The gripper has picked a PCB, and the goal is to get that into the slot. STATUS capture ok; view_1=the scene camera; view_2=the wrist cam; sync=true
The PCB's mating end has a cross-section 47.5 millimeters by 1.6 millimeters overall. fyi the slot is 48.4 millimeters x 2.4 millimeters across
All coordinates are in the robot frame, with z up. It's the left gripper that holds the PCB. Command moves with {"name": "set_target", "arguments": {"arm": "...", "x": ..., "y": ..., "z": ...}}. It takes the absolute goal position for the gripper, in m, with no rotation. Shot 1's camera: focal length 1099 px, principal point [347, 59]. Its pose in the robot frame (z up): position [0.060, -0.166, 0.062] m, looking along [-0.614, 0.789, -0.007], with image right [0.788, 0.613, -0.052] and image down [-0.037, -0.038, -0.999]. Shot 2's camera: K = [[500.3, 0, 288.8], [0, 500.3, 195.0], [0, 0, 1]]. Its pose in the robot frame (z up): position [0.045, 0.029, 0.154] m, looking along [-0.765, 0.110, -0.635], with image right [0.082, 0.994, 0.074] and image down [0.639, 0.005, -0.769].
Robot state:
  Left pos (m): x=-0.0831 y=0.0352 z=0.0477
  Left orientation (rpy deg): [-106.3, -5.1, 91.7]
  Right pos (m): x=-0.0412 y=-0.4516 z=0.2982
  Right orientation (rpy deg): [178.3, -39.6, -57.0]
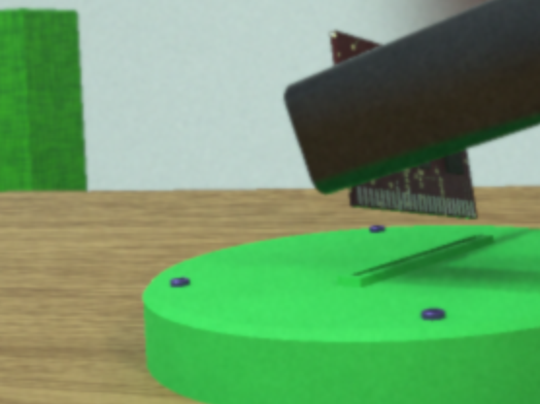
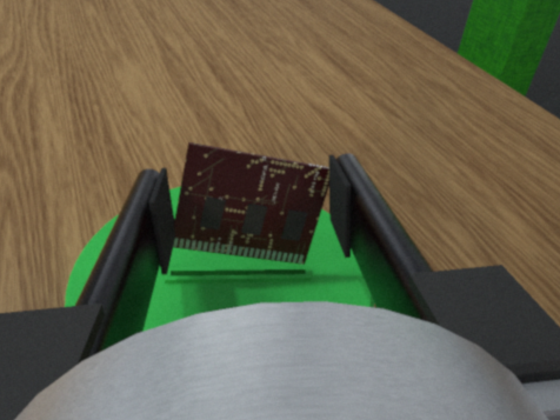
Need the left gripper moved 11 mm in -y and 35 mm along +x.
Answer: {"name": "set_target", "arguments": {"arm": "left", "x": -0.0481, "y": 0.0242, "z": 0.0477}}
